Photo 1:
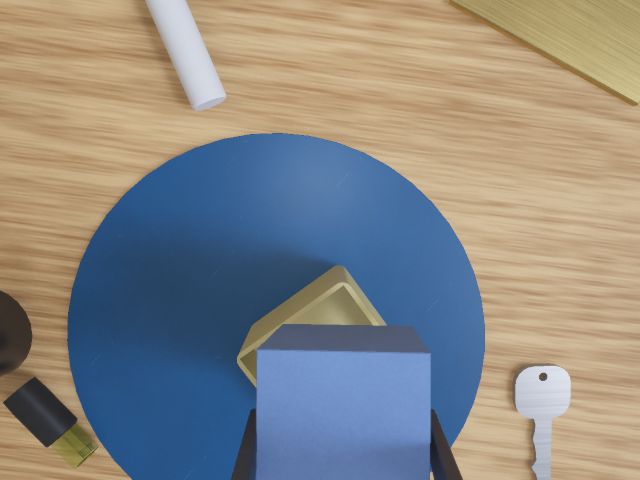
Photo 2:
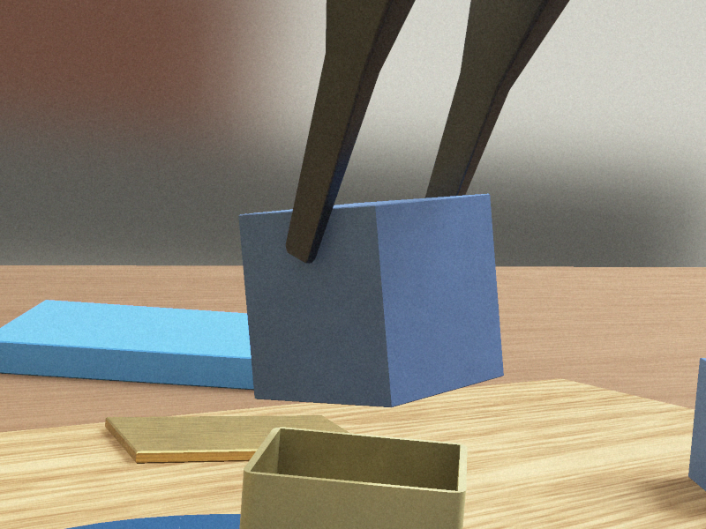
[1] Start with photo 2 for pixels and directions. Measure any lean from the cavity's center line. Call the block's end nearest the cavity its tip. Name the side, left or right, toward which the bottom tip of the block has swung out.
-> right
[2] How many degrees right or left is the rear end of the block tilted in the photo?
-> 9° left.
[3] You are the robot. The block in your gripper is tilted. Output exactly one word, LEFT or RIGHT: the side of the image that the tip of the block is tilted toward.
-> RIGHT
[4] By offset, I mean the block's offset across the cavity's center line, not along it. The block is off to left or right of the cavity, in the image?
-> Right
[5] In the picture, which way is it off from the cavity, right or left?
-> right
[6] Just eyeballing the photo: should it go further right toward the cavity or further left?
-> It should go further left.
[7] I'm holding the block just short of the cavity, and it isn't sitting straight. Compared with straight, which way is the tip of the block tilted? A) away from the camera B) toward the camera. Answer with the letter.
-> B
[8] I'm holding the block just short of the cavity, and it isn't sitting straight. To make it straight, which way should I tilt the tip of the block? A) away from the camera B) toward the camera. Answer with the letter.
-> A
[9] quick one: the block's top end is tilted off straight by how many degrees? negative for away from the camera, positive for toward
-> -2°
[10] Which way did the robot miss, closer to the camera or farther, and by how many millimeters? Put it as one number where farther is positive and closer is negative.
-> +5 mm
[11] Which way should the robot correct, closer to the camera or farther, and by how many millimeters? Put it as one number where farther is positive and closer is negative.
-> -5 mm
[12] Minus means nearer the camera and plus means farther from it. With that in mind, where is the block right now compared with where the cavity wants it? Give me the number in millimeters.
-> +5 mm
